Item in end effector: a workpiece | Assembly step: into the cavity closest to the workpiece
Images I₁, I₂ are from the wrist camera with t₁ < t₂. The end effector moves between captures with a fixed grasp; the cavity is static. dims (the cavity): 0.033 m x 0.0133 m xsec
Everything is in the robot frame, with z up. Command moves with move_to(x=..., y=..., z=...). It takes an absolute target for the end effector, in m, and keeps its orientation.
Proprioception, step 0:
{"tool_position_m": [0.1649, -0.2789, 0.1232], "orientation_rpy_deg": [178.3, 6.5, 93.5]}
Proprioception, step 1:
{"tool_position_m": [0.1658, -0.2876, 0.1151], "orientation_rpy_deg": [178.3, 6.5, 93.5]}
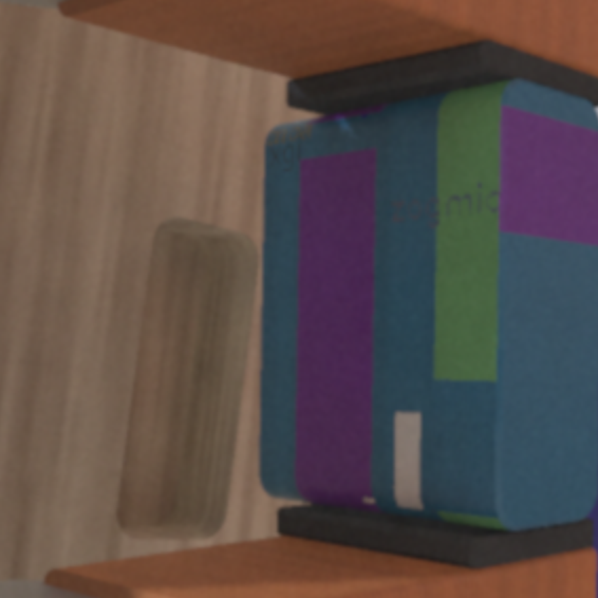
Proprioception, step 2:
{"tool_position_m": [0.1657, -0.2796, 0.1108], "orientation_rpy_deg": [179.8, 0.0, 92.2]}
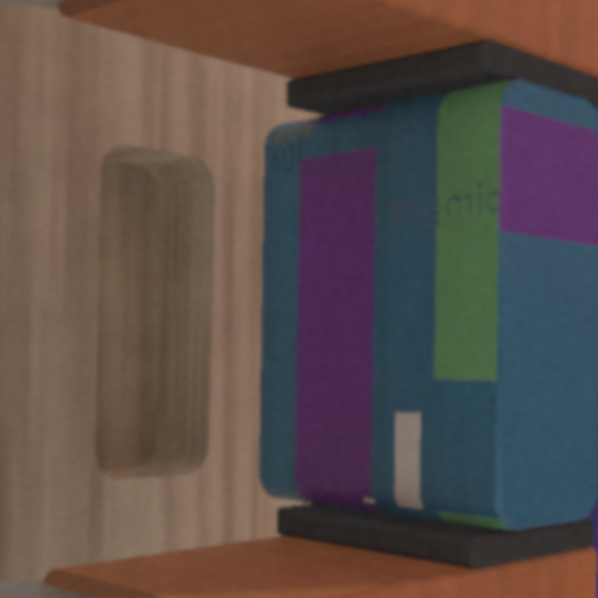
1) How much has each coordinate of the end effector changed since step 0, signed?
[0.0008, -0.0007, -0.0124]
